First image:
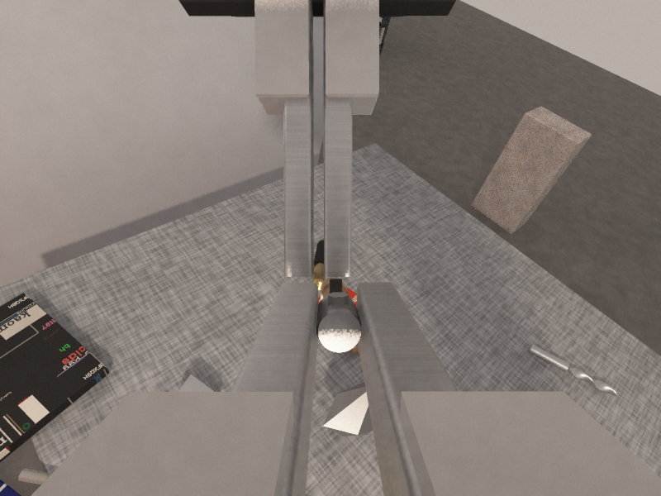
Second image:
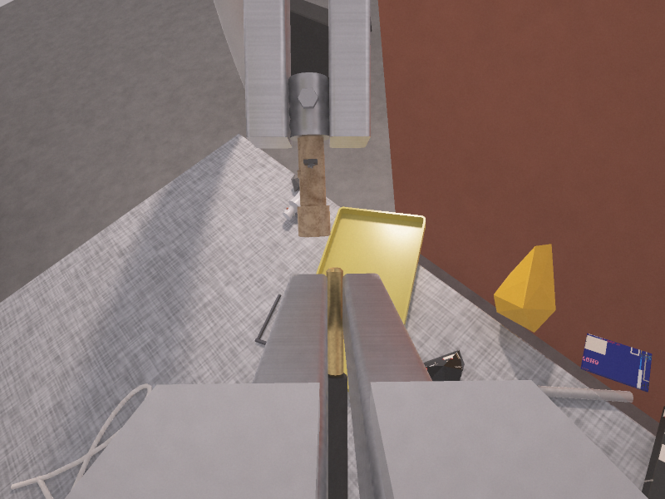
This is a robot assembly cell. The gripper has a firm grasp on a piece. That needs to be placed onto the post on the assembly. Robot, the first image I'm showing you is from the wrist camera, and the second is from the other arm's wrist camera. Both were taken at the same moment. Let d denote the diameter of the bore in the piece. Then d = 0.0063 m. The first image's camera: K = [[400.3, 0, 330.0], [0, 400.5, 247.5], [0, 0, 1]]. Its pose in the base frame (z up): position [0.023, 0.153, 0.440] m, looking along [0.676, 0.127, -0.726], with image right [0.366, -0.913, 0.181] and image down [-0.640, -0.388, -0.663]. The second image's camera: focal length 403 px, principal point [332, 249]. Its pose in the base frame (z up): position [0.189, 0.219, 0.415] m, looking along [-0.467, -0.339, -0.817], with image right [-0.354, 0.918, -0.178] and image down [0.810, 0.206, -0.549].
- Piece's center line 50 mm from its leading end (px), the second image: [308, 81]
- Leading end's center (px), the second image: [314, 236]
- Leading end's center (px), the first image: [333, 289]
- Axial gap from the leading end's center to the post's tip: 11.0 mm
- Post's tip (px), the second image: [334, 268]
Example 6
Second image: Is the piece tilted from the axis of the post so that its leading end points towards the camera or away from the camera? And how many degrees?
Away, 1 degree
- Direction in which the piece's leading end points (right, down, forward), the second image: [0.04, 0.99, 0.10]
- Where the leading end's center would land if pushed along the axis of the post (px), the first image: [333, 283]
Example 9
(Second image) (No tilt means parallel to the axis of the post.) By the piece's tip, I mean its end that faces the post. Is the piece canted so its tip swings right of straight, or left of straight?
Right
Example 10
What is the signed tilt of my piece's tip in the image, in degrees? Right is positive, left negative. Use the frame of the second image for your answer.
2°
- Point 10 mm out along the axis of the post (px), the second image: [334, 238]
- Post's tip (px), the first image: [318, 285]
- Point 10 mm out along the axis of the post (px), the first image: [317, 291]
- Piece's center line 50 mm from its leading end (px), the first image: [339, 330]
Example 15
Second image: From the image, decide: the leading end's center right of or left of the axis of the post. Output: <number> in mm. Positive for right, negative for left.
-6.7
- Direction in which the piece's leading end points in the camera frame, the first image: [-0.03, -0.14, 0.99]
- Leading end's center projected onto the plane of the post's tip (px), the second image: [314, 268]
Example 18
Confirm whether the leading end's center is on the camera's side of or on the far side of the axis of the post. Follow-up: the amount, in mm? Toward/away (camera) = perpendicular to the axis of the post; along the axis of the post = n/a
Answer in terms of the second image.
Camera's side, 1.2 mm
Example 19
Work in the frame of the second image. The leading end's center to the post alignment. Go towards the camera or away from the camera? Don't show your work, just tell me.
Away
